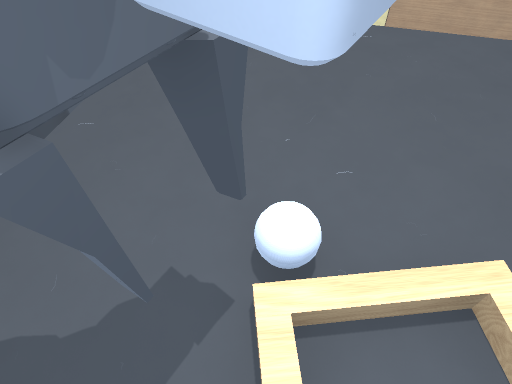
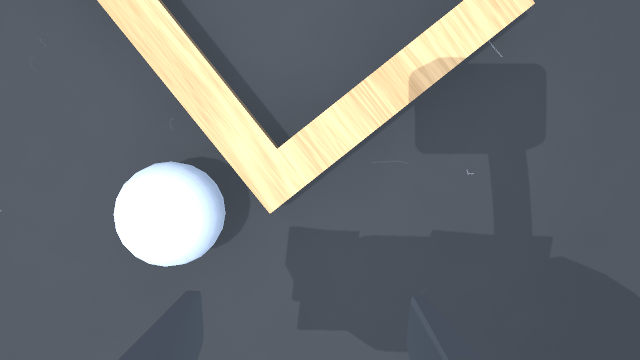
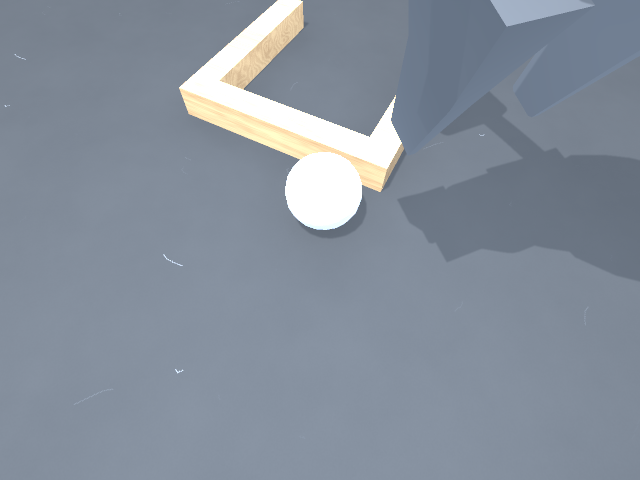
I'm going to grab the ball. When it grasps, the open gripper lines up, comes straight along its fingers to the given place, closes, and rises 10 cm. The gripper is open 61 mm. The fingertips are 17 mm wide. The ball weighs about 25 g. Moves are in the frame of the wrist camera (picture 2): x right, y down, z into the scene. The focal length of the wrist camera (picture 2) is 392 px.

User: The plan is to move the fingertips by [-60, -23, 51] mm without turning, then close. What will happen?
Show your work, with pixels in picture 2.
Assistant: Open fingertips: [96, 217] and [241, 221]
Their height above the table: 19 mm
Way in: clear.
The fingers overlap it by 23 mm from their tips.
Width at the pads: 43 mm
Once gripped, the pads press on it head-on.
Weight: about 25 g
Center of mass: [172, 213]
The pads can hold that.
Answer: It's held firmly, and lifts cleanly.
